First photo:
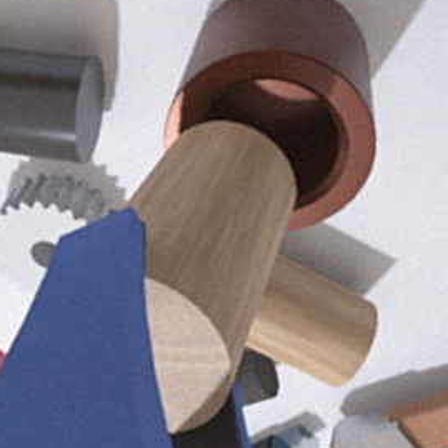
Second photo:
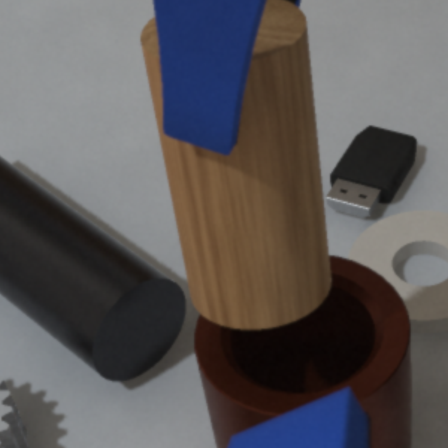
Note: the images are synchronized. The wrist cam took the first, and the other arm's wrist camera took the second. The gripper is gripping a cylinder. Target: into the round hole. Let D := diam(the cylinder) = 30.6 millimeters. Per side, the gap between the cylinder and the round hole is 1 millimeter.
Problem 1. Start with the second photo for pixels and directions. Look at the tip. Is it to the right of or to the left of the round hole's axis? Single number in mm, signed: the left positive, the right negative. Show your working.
Tip at (260,284), round hole at (302,329)
Gap along the axis ≈ 11.9 mm
Pushed straight in, it lands at (266,321)
Its miss has a component of 34.5 px to the left
Scale that way ≈ 4.48 px/mm
Offset = 34.5 / 4.48 = 7.7 mm
Final answer: +7.7

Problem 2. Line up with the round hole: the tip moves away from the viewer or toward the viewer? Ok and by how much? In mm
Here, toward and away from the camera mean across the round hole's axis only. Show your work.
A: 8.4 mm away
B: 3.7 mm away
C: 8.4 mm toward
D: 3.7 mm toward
The second photo: tip at (260,284), round hole at (302,329)
The first photo: tip at (225,186), round hole at (266,149)
Let g be the gap along the axis, d the offset away from the second photo's camera, and s the offset to the right in the second photo
s ≈ -7.7 mm
In the second photo it looks 10.6 mm out along the axis: 0.66 g + 0.75 d + 0.02 s = 10.6
In the first photo it looks 9.3 mm out along the axis: 0.51 g - 0.54 d - 0.67 s = 9.3
Solving: g = 12.1 mm, d = 3.7 mm
Final answer: D

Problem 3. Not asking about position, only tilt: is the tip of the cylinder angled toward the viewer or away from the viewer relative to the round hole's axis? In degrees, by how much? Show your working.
If it were straight, the cylinder would be seen about 44° from end-on
It's seen about 54° from end-on
Its tail end leans 54 - 44 = 10° away from the viewer, so its tip points toward the viewer
Final answer: 10 degrees toward
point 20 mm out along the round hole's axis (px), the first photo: (259,198)
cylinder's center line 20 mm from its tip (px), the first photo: (201,230)
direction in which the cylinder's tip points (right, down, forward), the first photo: [0.32, -0.46, 0.83]
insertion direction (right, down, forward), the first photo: [0.20, -0.57, 0.80]
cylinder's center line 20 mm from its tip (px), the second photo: (249,207)
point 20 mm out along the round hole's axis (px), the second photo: (295,266)
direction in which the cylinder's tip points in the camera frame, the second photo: [0.05, 0.76, 0.65]
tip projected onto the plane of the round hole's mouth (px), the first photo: (231,158)
